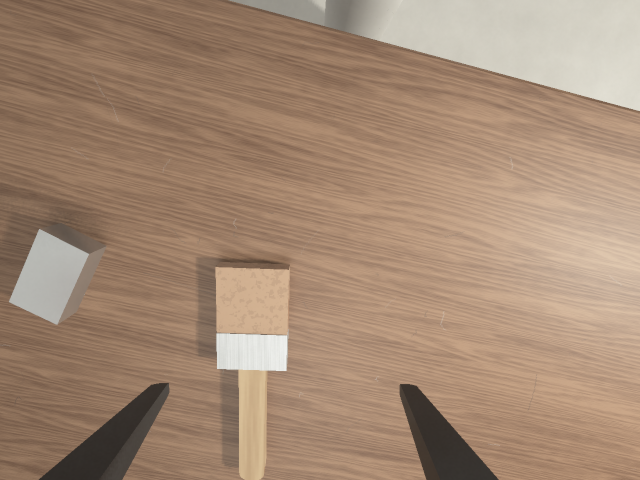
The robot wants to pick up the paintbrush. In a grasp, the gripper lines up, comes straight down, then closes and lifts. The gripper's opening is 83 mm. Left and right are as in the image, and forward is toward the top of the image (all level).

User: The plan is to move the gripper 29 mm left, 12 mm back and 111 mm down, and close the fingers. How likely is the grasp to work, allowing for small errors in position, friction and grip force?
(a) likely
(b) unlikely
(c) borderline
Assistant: c
